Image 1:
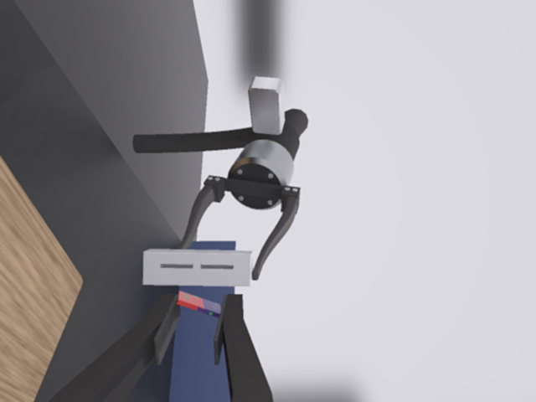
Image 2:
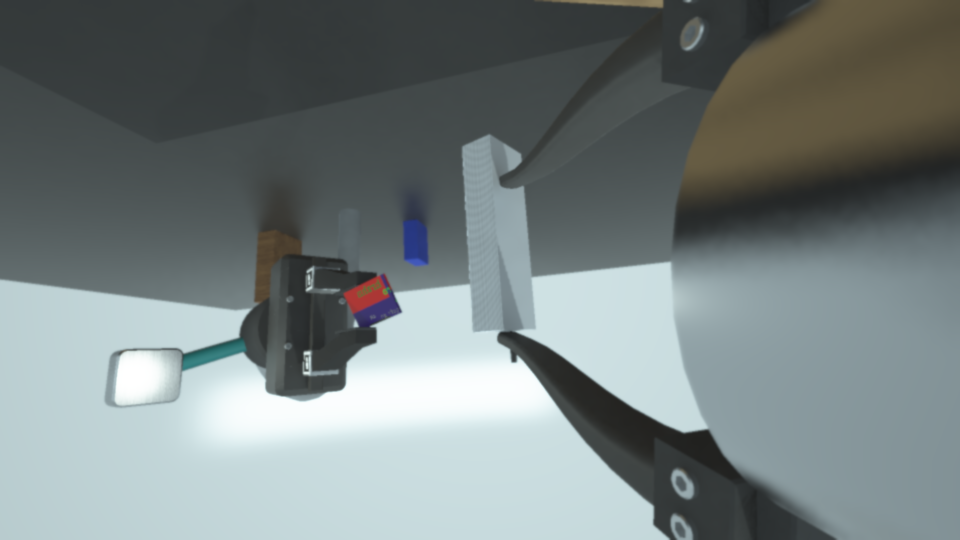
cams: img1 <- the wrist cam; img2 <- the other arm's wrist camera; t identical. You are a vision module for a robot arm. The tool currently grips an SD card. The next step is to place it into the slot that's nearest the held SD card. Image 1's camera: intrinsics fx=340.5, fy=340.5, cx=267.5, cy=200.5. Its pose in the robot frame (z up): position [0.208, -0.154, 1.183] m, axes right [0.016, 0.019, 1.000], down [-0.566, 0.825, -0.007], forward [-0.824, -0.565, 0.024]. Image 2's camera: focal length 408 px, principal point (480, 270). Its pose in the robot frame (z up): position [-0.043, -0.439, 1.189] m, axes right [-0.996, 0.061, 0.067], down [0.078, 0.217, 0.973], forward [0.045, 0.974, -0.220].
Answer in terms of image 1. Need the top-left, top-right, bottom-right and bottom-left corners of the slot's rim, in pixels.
(200, 264), (233, 264), (233, 269), (200, 268)
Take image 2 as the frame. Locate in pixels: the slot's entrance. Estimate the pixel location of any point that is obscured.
(482, 272)
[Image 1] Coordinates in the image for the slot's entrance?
(217, 266)
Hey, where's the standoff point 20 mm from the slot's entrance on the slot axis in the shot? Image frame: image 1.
(212, 272)
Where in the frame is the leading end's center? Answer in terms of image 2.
(392, 293)
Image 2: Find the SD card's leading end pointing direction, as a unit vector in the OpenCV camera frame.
[0.82, -0.37, -0.43]
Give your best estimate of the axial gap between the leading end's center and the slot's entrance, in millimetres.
67.3 mm
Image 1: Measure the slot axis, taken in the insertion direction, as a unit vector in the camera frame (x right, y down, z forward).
[0.00, 0.00, 1.00]
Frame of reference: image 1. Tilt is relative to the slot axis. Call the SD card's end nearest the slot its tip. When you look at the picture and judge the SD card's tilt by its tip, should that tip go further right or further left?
The tip should go further right.
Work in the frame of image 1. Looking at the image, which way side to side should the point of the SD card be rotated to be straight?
Right
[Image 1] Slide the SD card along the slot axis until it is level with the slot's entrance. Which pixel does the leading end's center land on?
(216, 274)
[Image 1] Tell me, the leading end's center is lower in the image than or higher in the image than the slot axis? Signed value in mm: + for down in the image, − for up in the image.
5.8
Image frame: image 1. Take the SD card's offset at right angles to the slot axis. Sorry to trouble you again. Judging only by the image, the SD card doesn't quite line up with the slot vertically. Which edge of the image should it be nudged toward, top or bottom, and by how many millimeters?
Top, 5.8 mm
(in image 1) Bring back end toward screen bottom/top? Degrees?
Toward screen bottom, 7°
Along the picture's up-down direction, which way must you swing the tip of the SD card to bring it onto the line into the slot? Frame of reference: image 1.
Upward
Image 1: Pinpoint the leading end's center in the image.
(199, 299)
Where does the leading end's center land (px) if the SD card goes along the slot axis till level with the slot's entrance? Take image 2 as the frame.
(490, 274)
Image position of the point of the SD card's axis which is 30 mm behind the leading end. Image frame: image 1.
(201, 309)
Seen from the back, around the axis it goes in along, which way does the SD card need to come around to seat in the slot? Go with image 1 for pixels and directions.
Counterclockwise
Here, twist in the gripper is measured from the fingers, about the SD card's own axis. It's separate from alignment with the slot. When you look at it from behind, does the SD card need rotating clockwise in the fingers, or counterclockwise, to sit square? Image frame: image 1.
counterclockwise
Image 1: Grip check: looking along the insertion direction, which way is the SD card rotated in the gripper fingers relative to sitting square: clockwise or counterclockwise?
Clockwise
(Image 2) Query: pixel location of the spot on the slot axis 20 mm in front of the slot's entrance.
(449, 279)
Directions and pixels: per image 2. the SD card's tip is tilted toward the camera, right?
no
